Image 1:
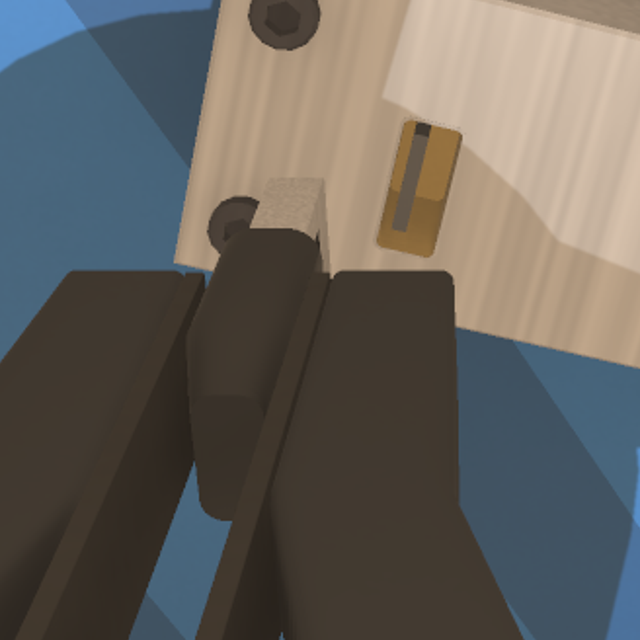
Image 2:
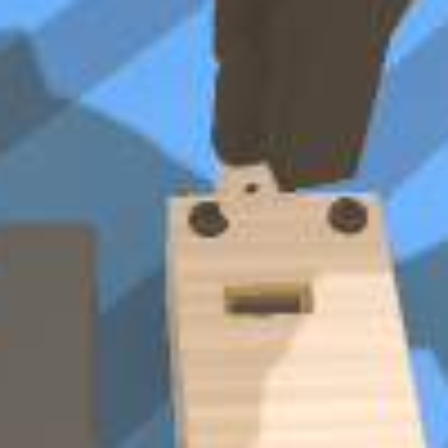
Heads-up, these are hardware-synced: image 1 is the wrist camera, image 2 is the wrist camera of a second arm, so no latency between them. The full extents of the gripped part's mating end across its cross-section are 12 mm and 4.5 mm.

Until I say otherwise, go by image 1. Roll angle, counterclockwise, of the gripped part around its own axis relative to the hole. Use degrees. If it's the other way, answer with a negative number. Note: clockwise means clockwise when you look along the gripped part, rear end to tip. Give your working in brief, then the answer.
Across its tip, its midline runs from (274, 243) to (329, 243)
Matched to the hole, that would run from (274, 237) to (328, 249)
So it's rolled about 15° counterclockwise
Final answer: +15
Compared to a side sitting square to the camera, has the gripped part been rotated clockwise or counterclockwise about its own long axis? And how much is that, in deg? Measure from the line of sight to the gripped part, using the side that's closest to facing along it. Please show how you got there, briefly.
Across its tip, its midline runs from (274, 243) to (329, 243)
Square to the camera, that would run from (274, 234) to (328, 251)
So it's rolled about 20° counterclockwise
Final answer: 20° counterclockwise
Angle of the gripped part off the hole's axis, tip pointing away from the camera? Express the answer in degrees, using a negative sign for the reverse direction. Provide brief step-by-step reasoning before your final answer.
If it were straight, the gripped part would be seen about 28° from end-on
It's seen about 28° from end-on
Its rear end leans 28 - 28 = 0°
Final answer: 0
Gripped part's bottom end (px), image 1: (301, 243)
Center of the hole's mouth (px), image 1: (419, 189)
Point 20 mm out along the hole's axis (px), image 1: (395, 297)
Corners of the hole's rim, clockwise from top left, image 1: (405, 118), (464, 132), (432, 258), (375, 245)
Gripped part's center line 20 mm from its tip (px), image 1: (260, 369)
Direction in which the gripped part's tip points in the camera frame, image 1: [-0.01, -0.41, 0.91]
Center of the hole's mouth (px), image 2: (268, 299)
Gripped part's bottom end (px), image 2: (260, 199)
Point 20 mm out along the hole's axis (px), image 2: (280, 209)
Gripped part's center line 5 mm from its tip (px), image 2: (262, 175)
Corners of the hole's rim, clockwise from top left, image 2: (221, 286), (310, 283), (314, 313), (224, 316)
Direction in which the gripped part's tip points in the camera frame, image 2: [-0.06, 0.67, 0.74]
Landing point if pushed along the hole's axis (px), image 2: (253, 253)
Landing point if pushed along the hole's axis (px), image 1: (322, 181)
